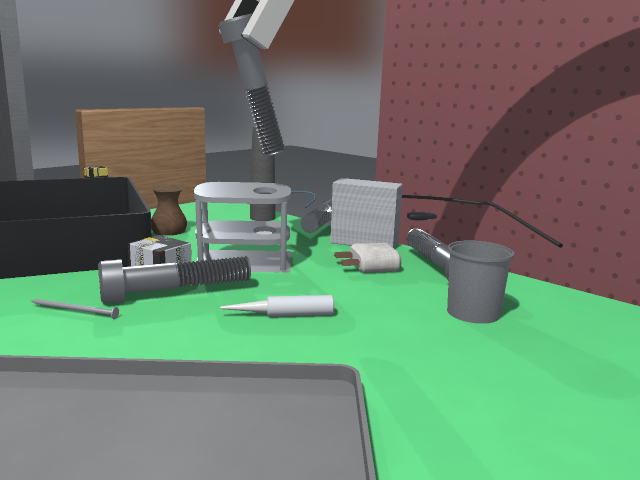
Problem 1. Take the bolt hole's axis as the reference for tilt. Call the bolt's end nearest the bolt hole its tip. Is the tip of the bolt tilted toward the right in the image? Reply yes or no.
yes
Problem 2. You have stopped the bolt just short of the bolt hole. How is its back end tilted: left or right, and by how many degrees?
Left, 16.2°
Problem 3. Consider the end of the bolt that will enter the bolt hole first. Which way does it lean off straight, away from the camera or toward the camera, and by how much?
Toward the camera, 2.9°
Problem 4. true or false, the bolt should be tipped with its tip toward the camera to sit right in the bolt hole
false
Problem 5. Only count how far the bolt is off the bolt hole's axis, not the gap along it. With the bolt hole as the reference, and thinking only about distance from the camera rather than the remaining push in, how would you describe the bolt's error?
Further from the camera than the target
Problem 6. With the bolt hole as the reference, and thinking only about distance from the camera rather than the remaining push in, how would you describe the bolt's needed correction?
Closer to the camera
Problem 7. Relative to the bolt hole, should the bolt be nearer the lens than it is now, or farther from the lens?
Nearer
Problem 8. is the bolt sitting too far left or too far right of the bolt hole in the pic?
too far right
